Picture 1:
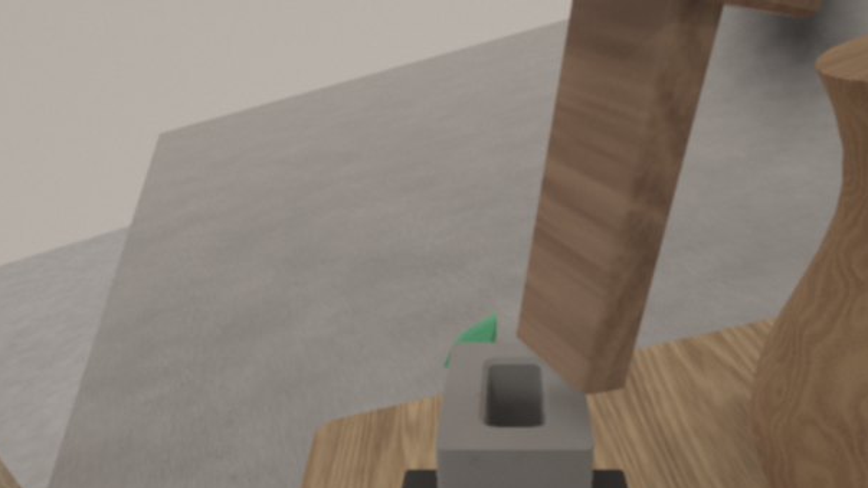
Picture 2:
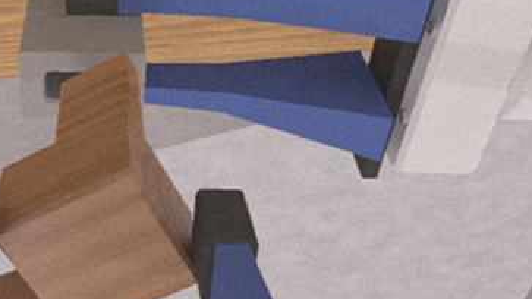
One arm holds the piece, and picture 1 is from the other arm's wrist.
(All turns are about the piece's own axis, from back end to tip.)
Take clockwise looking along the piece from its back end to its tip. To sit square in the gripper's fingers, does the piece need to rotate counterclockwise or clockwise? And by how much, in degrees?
clockwise, 30.2°

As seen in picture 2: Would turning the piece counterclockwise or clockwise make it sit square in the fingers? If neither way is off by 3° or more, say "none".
clockwise

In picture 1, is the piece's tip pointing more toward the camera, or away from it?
away
